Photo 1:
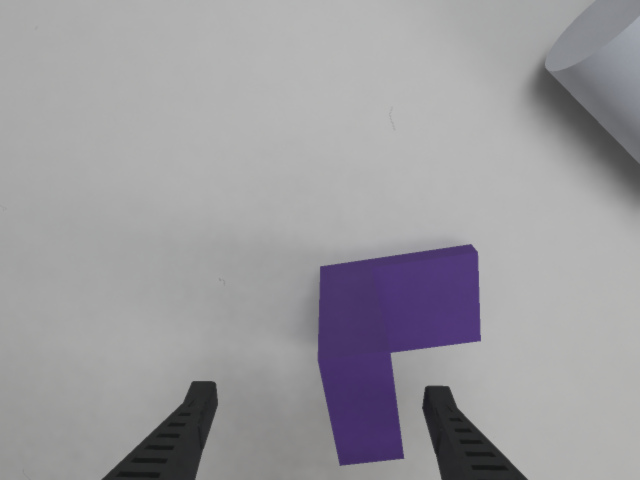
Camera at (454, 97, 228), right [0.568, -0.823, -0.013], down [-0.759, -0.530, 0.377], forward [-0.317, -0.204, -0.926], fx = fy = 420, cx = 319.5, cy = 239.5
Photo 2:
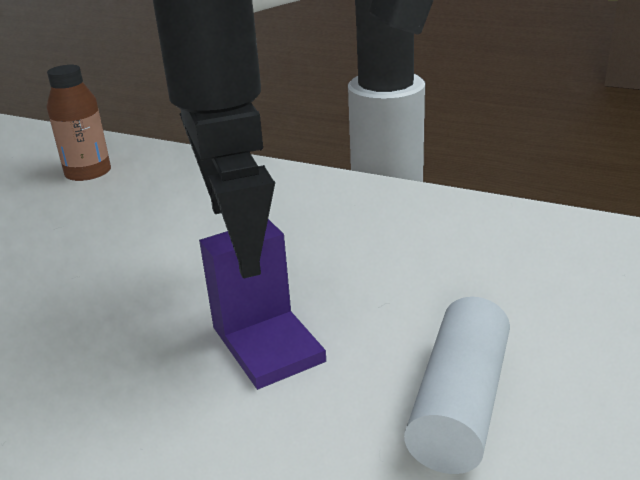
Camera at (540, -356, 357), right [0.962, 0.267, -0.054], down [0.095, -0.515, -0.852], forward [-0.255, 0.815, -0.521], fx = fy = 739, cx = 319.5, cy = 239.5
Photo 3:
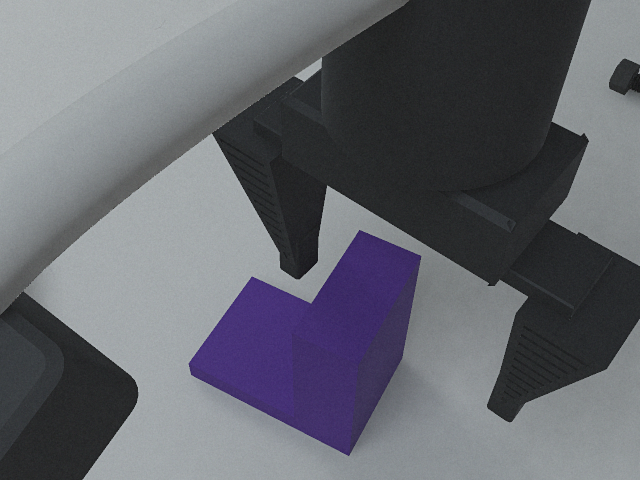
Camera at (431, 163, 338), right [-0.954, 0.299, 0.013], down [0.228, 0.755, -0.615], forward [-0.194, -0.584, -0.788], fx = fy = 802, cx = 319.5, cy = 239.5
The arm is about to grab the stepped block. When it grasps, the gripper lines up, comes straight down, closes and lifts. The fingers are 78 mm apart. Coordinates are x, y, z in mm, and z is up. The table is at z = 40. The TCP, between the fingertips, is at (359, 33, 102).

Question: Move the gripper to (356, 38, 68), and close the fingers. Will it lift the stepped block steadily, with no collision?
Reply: Yes

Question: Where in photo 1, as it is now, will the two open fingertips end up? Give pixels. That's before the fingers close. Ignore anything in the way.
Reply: (222, 338) and (393, 342)

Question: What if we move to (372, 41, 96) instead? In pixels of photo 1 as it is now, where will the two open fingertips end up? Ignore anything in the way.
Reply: (221, 349) and (426, 353)

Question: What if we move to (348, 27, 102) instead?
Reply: (217, 419) and (417, 423)

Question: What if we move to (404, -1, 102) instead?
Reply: (359, 355) and (575, 359)

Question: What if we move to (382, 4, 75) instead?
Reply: (316, 344) and (495, 348)

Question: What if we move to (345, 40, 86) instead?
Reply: (196, 380) and (382, 384)

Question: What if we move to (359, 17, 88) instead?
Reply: (259, 387) and (446, 391)
